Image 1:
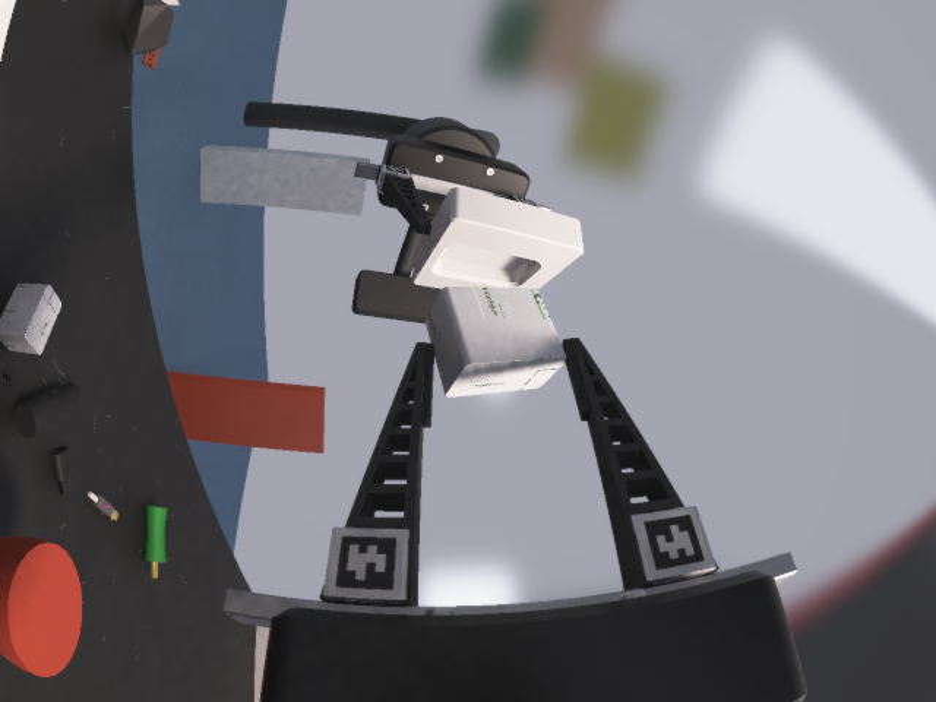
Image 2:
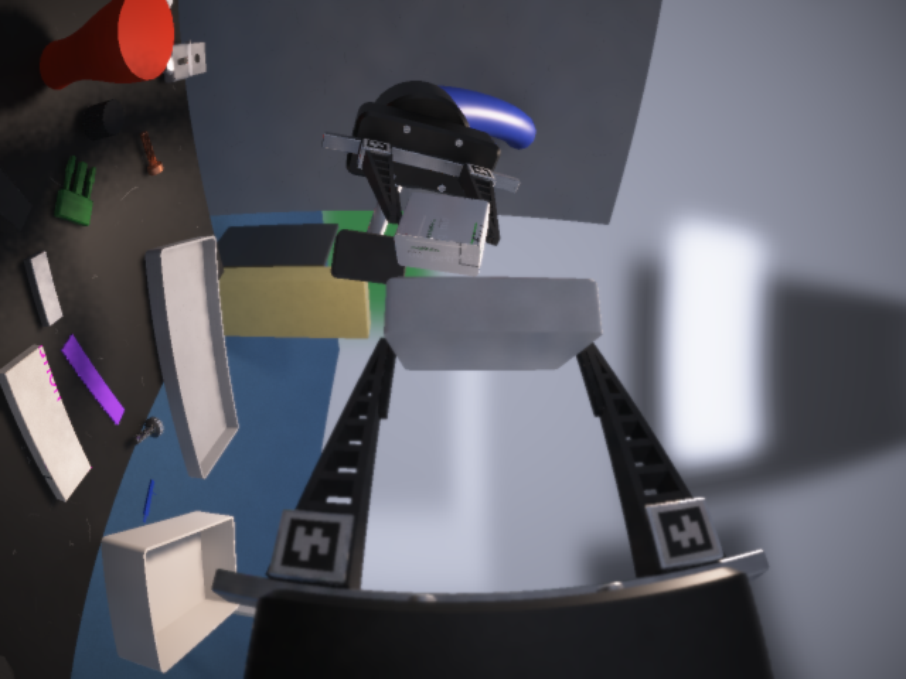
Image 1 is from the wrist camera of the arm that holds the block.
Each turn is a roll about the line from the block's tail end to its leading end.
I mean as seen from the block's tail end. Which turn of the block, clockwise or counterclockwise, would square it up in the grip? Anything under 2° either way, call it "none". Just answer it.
Counterclockwise

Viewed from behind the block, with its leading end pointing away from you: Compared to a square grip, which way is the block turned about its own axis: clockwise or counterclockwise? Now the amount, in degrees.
Clockwise, 22°
